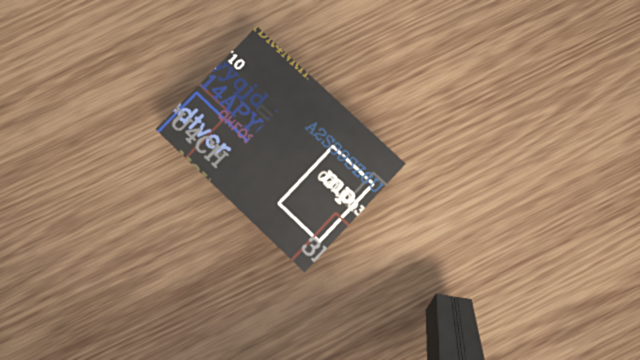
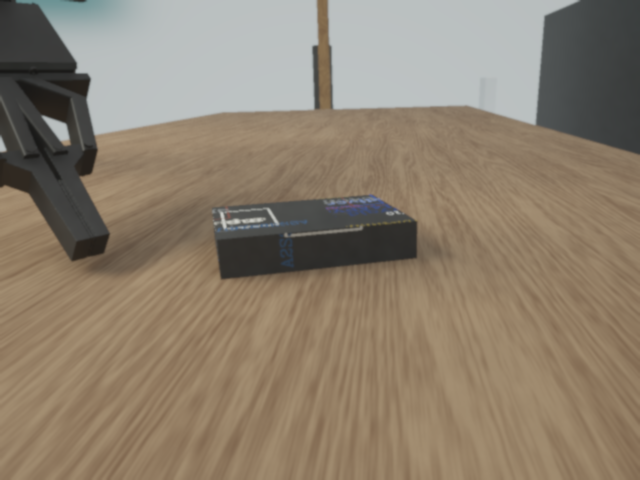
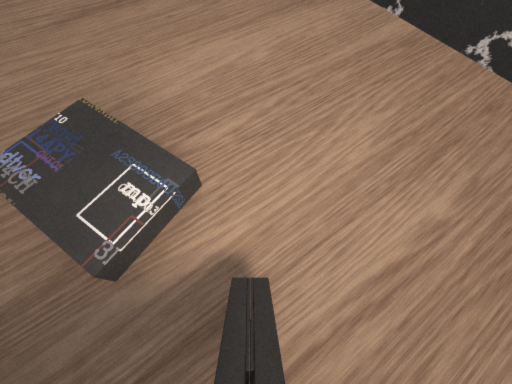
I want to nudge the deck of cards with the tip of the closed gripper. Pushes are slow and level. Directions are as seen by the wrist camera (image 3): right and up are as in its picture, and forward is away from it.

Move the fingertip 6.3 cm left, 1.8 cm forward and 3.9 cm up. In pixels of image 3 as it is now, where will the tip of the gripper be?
[127, 198]

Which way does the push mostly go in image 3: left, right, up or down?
left

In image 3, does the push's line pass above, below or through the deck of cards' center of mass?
Through it

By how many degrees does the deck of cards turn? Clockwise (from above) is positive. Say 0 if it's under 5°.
0

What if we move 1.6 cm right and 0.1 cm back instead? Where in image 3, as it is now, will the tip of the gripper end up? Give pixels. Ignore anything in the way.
[286, 292]
